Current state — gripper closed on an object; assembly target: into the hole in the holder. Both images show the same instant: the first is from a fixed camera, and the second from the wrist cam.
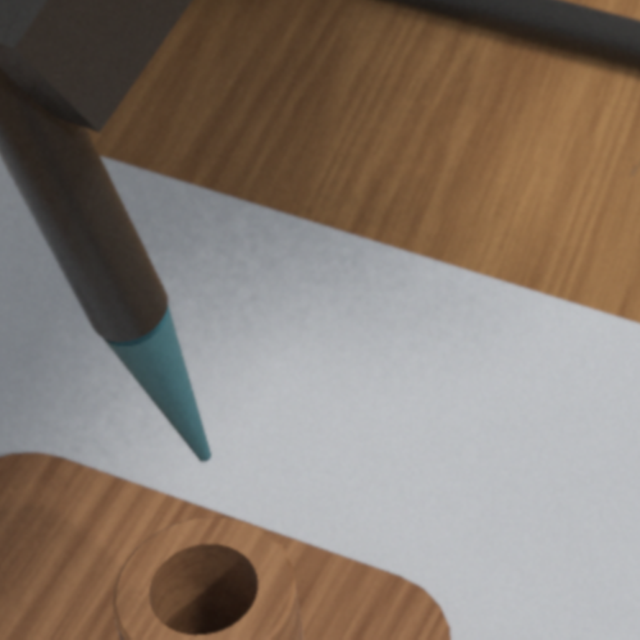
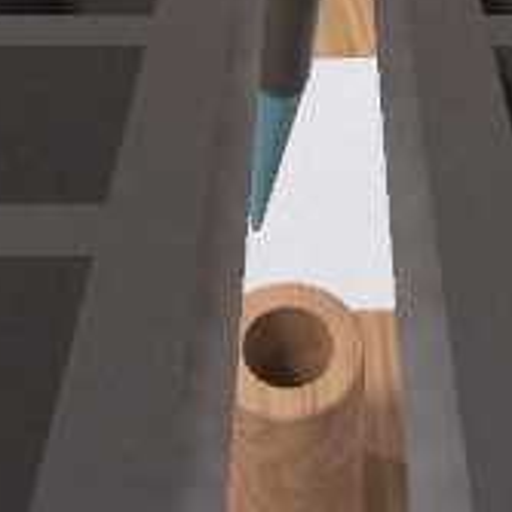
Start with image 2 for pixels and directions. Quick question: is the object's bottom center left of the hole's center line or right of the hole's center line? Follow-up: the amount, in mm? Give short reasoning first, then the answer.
Bottom at [255, 227], hole at [288, 346]
Gap along the axis ≈ 21.7 mm
Pushed straight in, it lands at [260, 346]
Its miss has a component of 27.9 px left
Scale that way ≈ 9.24 px/mm
Offset = 27.9 / 9.24 = 3.0 mm
Final answer: 3.0 mm left

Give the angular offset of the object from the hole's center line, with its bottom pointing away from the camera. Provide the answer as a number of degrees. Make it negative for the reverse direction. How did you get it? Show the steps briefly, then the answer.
Bottom at [255, 227]
20 mm back along its center line: [276, 79]
If it were straight, that would be at [250, 99]
The difference has a component of 20.8 px farther from the camera
At about 8.32 px/mm, that's 20.8 / 8.32 = 2.5 mm
Its upper end leans asin(2.5 / 20) = 7° that way, so its bottom points closer to the camera
Final answer: -7

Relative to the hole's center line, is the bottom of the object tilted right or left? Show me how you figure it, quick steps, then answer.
Bottom at [255, 227]
20 mm back along its center line: [276, 79]
If it were straight, that would be at [250, 99]
The difference has a component of 26.3 px right
At about 10.71 px/mm, that's 26.3 / 10.71 = 2.5 mm
Its upper end leans asin(2.5 / 20) = 7° that way, so its bottom points left
Final answer: Left
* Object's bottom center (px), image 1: [205, 456]
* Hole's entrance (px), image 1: [203, 588]
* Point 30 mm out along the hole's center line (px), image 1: [162, 383]
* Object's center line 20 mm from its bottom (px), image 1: [133, 318]
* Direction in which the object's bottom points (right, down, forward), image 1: [0.16, 0.64, 0.75]
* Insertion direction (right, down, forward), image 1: [0.00, 0.70, 0.71]
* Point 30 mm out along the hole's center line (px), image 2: [284, 177]
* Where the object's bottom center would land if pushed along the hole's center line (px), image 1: [231, 601]

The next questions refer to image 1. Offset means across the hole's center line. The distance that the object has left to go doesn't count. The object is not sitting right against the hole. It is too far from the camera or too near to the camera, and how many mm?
Too near to the camera, by 2.0 mm.
